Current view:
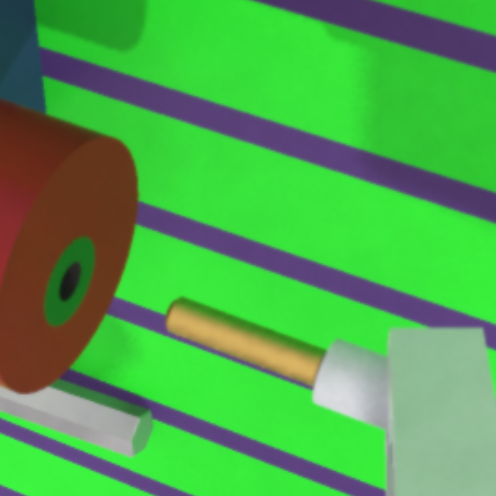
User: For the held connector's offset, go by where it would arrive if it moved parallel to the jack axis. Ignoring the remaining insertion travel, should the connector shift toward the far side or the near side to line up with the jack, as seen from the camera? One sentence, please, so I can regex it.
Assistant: It should shift toward the far side.
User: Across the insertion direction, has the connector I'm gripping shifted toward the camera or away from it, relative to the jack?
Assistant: It has shifted toward the camera.
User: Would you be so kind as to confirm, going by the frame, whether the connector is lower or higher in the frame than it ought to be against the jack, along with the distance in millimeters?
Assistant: Higher, 0.7 mm
